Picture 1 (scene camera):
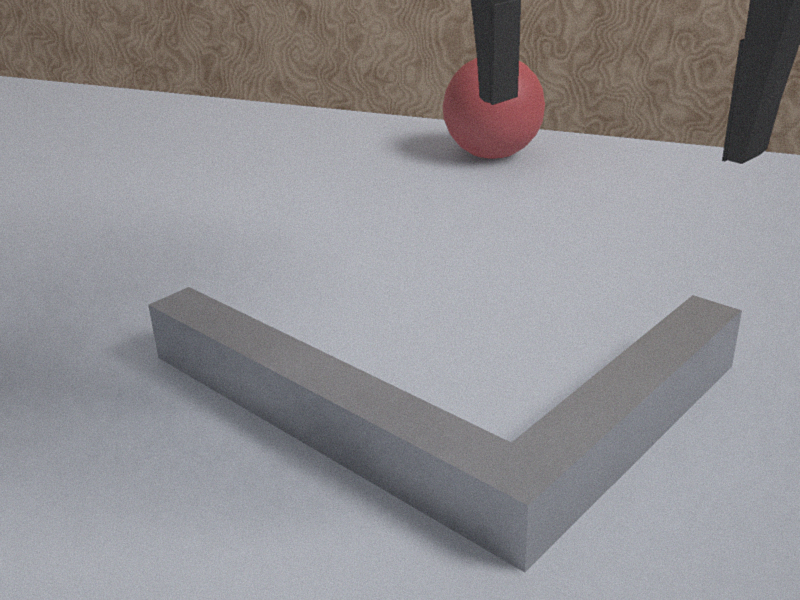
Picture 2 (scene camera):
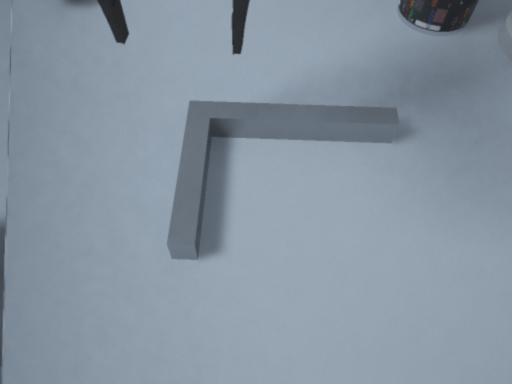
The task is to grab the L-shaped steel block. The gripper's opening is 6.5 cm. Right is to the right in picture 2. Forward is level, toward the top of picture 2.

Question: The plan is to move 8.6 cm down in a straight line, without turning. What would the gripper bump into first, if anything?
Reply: Nothing
